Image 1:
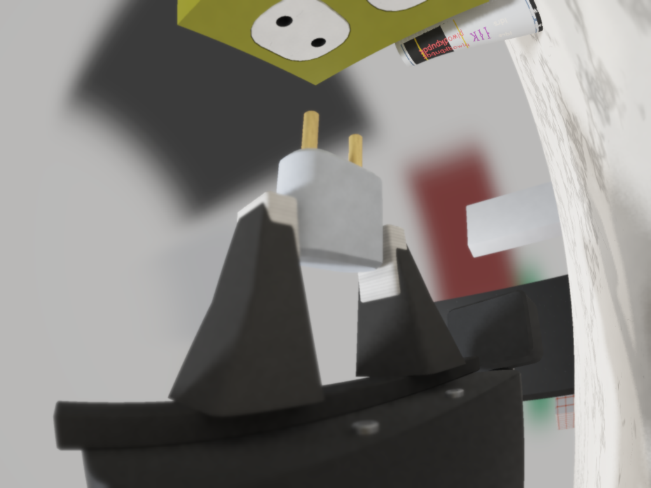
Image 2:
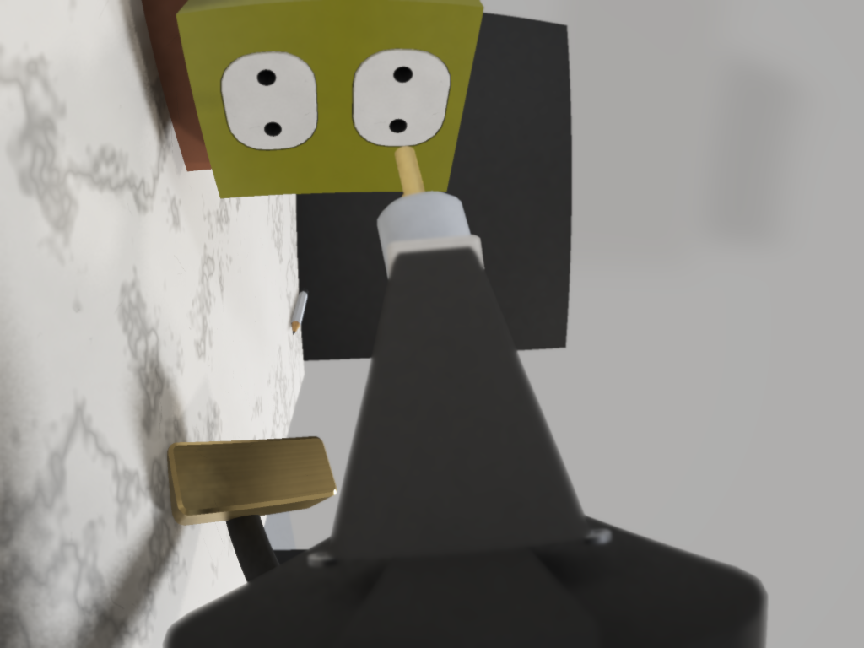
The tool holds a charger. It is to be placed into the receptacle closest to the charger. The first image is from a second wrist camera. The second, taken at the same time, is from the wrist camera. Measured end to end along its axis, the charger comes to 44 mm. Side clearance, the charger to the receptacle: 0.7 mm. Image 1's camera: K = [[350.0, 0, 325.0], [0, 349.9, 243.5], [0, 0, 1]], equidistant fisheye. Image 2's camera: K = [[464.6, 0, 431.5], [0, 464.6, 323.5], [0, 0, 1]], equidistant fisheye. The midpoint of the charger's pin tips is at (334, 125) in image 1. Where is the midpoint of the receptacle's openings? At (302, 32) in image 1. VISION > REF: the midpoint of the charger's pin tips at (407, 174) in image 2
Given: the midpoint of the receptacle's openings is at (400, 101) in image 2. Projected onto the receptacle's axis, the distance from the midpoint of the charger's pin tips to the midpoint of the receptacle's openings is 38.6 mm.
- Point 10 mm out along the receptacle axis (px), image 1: (307, 53)
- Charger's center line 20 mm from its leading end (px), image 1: (332, 184)
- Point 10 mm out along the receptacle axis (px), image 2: (402, 119)
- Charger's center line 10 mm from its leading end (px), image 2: (415, 209)
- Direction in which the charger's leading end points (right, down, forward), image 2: [-0.22, -0.94, 0.26]
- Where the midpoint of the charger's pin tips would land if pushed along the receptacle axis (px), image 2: (396, 92)
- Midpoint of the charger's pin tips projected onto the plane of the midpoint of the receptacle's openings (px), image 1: (310, 34)
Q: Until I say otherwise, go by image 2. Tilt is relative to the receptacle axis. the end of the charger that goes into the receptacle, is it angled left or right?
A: left
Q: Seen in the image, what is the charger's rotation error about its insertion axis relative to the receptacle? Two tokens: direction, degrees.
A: anticlockwise 11
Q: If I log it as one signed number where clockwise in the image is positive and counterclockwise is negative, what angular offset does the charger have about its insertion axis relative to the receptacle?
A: -11°
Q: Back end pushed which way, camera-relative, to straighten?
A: Toward the camera.
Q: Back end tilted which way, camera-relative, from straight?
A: Away from the camera.
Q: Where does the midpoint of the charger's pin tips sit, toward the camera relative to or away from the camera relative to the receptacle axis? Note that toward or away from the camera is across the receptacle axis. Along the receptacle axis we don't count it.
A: Toward
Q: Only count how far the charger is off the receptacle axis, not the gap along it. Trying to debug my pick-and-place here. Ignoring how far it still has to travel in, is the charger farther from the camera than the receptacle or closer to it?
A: Closer
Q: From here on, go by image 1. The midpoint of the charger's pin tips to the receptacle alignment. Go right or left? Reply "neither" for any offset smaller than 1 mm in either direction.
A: Left
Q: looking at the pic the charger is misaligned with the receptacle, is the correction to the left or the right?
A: to the left
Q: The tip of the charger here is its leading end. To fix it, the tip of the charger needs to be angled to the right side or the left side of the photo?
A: It needs to be angled to the left side.
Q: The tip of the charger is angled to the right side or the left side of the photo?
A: It is angled to the right side.
